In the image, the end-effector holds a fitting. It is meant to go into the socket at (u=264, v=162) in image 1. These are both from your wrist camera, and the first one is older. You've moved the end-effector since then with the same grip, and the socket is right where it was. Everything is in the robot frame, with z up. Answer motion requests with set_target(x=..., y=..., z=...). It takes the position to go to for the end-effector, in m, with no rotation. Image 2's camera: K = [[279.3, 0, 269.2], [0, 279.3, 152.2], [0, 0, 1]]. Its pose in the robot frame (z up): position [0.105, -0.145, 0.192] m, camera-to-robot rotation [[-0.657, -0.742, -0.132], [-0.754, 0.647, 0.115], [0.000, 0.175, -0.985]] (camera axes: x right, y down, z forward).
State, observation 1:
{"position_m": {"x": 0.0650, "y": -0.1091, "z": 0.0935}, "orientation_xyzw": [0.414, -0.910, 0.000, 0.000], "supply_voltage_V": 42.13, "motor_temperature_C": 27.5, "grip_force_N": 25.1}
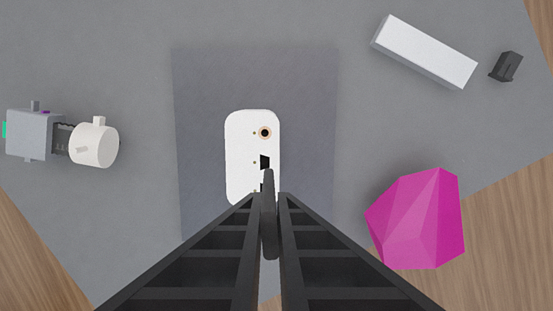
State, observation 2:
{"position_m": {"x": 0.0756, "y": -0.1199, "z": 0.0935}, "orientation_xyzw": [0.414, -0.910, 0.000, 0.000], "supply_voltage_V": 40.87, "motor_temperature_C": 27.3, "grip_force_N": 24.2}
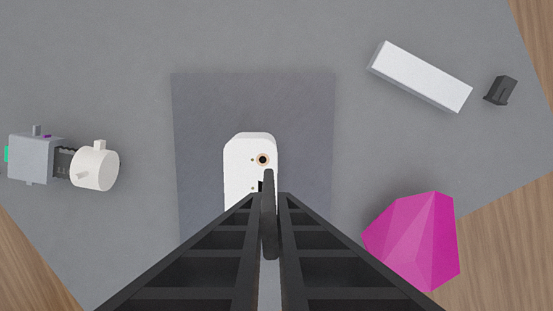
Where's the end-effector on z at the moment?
0.0935 m
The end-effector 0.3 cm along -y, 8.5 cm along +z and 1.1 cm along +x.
set_target(x=0.0866, y=-0.1229, z=0.1785)
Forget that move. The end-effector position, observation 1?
{"x": 0.0650, "y": -0.1091, "z": 0.0935}
